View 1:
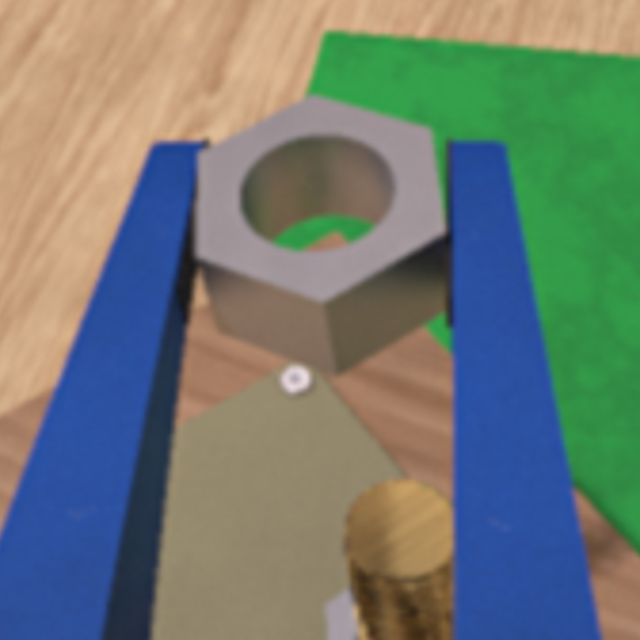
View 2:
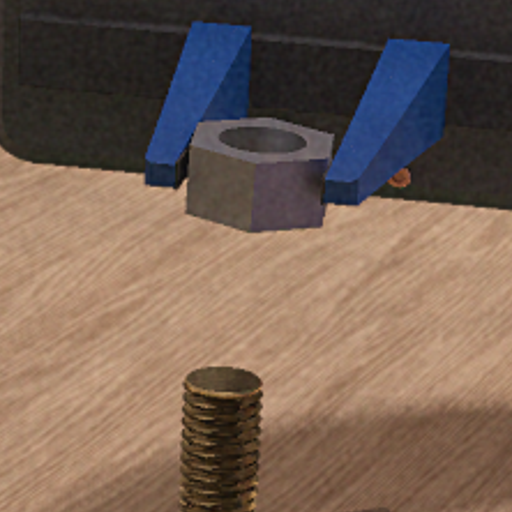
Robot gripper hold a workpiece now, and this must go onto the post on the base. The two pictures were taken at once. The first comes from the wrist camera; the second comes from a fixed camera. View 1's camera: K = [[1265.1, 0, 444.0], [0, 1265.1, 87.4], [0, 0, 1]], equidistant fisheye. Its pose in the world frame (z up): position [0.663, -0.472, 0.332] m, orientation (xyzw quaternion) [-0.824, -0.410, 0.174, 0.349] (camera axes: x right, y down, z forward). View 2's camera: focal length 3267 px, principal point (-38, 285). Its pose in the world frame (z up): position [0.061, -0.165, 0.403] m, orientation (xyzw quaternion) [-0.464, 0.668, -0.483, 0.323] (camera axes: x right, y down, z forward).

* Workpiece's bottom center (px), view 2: (256, 208)
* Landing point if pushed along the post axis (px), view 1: (350, 444)
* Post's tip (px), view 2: (223, 379)

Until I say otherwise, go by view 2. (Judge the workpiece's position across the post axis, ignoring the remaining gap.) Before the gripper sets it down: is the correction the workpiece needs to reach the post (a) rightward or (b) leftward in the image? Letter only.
b

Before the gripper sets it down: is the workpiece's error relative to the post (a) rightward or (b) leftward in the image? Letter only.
a
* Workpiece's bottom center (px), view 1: (330, 270)

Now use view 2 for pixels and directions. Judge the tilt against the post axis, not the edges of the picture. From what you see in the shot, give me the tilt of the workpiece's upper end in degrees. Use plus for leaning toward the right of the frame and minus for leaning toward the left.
2°

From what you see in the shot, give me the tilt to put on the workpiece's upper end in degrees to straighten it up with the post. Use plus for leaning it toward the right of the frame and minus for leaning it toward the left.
-2°
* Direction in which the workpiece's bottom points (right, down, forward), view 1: [0.04, 0.73, 0.69]

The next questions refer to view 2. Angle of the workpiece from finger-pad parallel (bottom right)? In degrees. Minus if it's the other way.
-2
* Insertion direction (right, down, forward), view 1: [0.00, 0.72, 0.70]

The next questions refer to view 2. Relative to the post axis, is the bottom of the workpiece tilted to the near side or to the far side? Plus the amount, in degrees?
Far side, 1°

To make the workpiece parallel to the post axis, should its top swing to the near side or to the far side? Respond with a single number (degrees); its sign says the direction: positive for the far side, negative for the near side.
1
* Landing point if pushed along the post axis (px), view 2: (247, 405)
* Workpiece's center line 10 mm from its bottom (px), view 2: (261, 158)

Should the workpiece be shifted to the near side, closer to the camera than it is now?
No

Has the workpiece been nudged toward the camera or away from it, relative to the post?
Toward it
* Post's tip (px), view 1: (401, 528)
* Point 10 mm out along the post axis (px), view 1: (399, 494)
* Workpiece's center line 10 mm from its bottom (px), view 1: (320, 213)
